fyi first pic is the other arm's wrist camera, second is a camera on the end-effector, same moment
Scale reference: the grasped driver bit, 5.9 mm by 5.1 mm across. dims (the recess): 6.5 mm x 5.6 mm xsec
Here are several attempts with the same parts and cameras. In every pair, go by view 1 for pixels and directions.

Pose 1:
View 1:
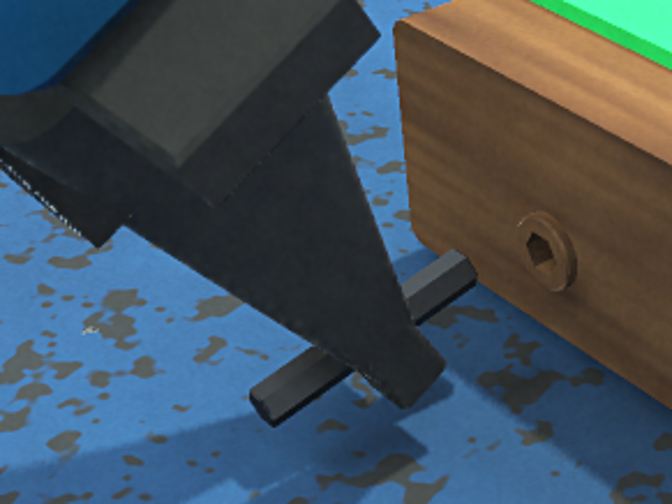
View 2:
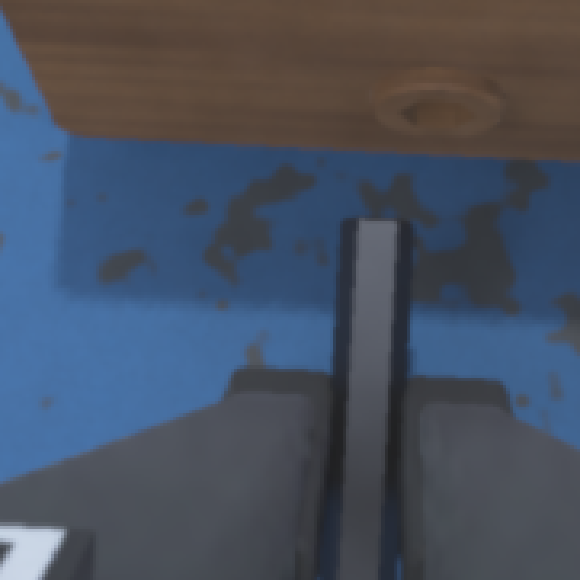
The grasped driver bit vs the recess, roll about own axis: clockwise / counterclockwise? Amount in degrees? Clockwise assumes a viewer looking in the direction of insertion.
0°
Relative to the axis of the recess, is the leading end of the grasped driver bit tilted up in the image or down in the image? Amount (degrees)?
Up, 9°
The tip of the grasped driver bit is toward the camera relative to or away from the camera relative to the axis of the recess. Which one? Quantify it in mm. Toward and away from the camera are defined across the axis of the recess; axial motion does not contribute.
Away, 3 mm
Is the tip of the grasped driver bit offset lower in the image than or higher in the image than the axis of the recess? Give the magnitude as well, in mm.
Higher, 3 mm
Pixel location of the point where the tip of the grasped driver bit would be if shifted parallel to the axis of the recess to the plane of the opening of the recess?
(520, 240)
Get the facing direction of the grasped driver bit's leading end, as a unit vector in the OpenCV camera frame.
[0.73, -0.55, 0.40]

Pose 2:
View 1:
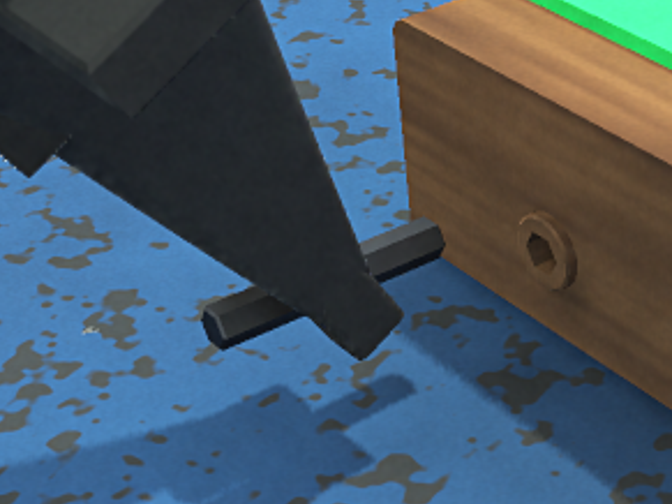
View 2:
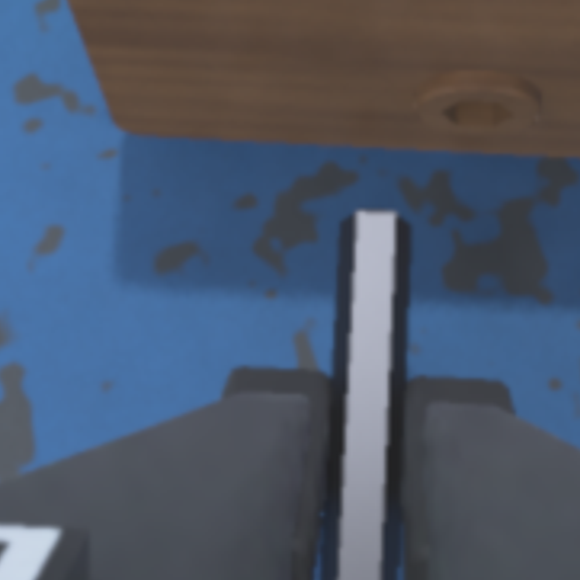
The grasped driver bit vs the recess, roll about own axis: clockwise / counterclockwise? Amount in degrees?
0°
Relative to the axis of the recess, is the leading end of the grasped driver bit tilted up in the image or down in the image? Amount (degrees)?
Down, 1°
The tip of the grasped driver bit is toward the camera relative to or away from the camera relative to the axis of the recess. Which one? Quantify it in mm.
Away, 4 mm
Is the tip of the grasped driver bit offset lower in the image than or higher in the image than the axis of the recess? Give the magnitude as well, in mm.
Higher, 8 mm
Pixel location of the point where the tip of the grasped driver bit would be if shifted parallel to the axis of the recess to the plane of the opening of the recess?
(501, 206)
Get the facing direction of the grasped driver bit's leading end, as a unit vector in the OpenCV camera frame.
[0.75, -0.36, 0.56]
